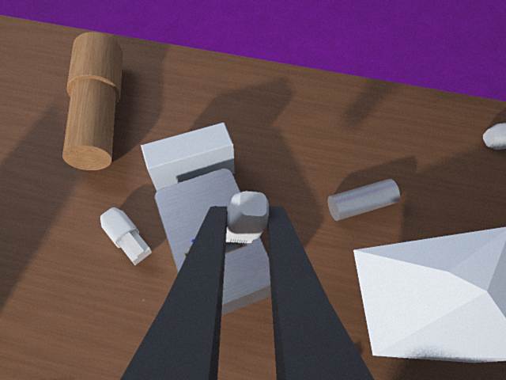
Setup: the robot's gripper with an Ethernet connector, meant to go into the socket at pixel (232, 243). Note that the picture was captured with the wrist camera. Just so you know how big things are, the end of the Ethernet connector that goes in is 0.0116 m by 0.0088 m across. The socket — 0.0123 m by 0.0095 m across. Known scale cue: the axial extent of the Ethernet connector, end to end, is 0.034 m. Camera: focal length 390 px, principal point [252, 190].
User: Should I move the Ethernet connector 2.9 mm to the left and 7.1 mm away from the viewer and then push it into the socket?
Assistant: No. Swing the Ethernet connector's rear end 10° to the left, pivoting on its lower end. Twist it 21° anticlockwise, as seen from its rear end. Then make that move, and push it straight in.
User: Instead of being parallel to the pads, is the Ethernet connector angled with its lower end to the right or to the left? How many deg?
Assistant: Left, 11°
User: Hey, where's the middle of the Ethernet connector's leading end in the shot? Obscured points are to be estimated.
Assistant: [238, 235]
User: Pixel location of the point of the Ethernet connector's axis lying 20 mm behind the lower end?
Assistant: [246, 218]
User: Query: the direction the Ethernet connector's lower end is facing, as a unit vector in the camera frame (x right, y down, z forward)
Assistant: [-0.20, 0.45, 0.87]
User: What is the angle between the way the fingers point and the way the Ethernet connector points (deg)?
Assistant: 57°
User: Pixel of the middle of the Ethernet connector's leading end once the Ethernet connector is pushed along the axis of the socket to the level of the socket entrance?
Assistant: [238, 256]
